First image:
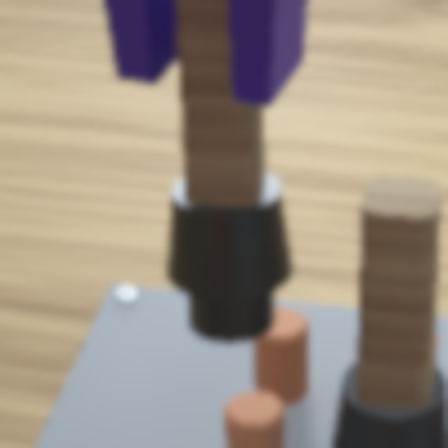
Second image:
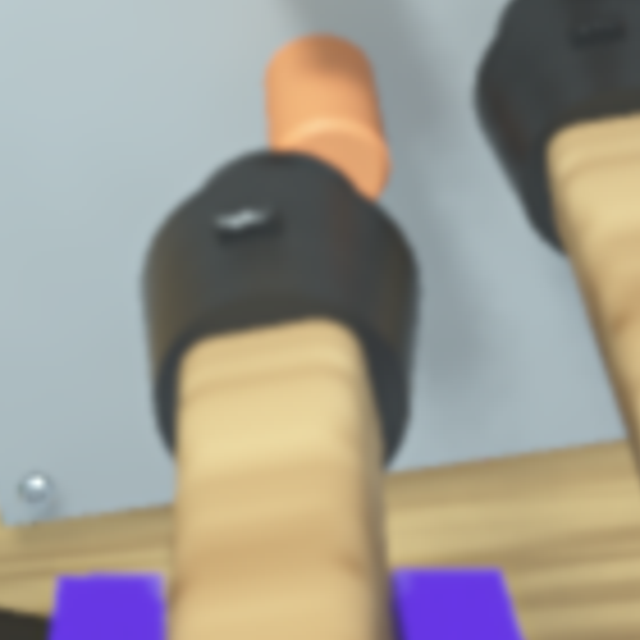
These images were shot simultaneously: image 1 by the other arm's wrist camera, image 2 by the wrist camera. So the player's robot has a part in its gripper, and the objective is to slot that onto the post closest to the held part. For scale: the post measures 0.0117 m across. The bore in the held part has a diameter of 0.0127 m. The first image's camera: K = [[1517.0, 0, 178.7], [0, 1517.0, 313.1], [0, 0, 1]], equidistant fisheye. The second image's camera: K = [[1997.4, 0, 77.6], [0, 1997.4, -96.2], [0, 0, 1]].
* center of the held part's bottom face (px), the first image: [232, 322]
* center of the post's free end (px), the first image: [254, 407]
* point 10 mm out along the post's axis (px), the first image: [252, 366]
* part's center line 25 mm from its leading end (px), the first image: [226, 203]
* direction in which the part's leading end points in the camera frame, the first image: [0.05, 0.87, 0.50]
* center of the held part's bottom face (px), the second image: [279, 228]
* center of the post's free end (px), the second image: [331, 174]
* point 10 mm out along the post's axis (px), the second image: [338, 232]
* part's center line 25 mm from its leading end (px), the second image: [280, 384]
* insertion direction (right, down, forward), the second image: [0.04, -0.42, 0.91]
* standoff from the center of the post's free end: 16 mm
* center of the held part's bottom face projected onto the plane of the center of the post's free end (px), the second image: [271, 136]
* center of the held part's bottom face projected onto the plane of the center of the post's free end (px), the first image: [234, 387]
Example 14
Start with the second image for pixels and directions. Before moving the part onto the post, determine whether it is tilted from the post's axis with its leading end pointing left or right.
right
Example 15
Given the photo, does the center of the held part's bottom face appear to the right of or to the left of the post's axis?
left
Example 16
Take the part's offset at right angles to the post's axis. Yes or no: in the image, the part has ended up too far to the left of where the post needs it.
Yes
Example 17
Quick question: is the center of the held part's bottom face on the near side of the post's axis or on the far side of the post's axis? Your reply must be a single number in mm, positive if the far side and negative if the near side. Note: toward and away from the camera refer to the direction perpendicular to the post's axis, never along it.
-5
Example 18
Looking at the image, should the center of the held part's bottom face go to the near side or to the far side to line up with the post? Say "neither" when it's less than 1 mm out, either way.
far side
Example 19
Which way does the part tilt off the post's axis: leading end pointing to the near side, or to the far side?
far side
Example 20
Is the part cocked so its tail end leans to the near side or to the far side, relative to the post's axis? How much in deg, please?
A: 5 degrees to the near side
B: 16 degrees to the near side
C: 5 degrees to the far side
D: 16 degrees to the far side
A
